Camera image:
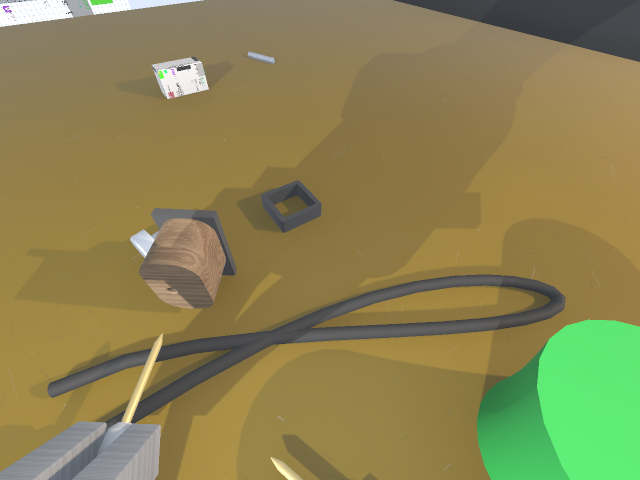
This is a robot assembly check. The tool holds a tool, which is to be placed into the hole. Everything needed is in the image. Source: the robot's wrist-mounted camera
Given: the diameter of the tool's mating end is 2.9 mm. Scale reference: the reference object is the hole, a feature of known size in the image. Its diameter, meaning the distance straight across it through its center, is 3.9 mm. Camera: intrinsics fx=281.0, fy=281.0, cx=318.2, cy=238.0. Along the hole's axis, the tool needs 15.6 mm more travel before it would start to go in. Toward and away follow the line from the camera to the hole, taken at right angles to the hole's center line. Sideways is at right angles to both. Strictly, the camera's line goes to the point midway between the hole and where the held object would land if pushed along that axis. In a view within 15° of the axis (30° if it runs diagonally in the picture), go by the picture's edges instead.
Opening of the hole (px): (171, 291)
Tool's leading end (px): (162, 333)
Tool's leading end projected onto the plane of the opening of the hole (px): (176, 298)
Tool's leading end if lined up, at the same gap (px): (157, 326)

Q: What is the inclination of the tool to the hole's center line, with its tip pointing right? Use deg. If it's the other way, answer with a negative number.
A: 1

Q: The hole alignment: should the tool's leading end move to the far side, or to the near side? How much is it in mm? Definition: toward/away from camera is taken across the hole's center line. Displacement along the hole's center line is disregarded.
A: 6.6 mm to the near side

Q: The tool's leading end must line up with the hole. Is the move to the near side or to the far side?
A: Near side
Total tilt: 1°
